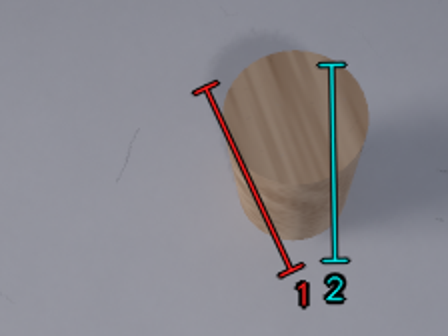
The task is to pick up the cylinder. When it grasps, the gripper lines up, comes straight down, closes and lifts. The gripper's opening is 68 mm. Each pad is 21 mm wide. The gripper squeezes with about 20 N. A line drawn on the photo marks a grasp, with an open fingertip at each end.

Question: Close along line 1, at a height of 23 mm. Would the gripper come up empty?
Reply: No
